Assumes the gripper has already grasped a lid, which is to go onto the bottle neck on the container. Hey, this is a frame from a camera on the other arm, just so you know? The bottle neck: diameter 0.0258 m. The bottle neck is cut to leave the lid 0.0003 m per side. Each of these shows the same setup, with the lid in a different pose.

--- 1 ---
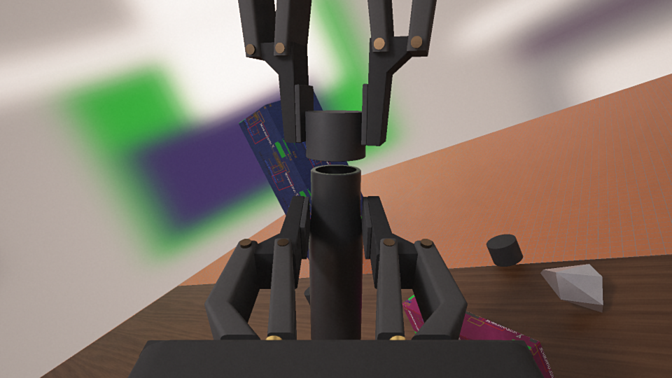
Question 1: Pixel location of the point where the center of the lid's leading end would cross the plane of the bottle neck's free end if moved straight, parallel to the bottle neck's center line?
(336, 169)

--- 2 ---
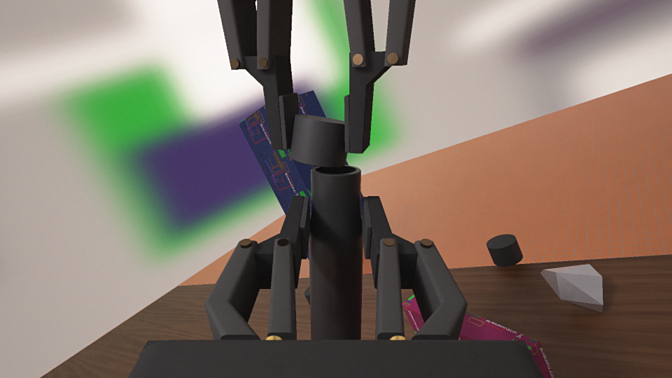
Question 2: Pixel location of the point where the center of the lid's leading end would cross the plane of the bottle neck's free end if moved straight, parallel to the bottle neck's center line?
(317, 165)

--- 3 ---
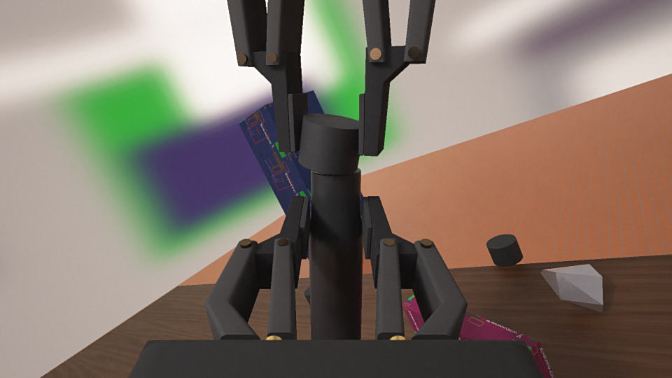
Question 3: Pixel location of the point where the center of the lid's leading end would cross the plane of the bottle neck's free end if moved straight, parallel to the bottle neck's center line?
(328, 169)

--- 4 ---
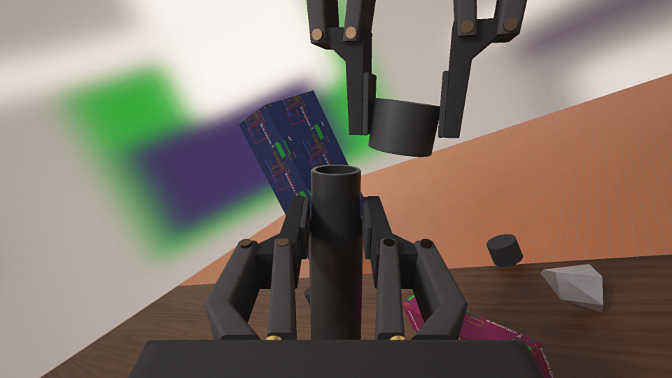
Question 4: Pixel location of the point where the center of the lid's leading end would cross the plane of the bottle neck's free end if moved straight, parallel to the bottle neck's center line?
(398, 173)

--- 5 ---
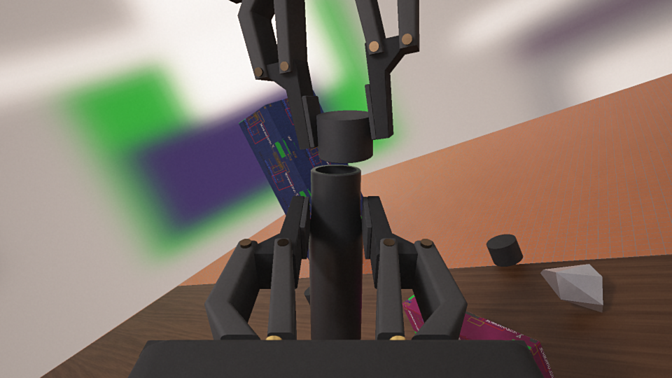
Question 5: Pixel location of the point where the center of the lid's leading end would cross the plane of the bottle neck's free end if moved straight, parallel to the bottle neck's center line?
(345, 163)
